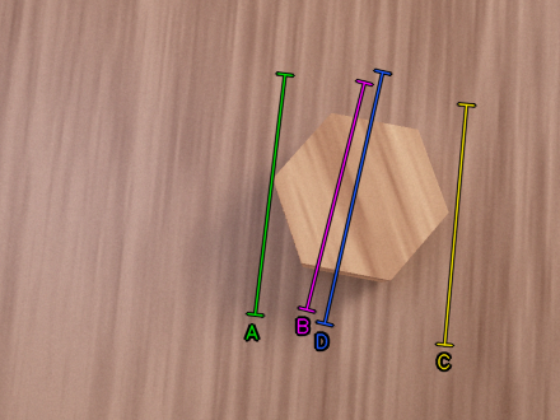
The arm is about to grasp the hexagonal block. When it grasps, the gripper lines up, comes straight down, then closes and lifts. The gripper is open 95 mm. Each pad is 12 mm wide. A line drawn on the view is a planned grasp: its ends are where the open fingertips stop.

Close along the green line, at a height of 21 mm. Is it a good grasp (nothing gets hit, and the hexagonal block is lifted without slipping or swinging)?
No
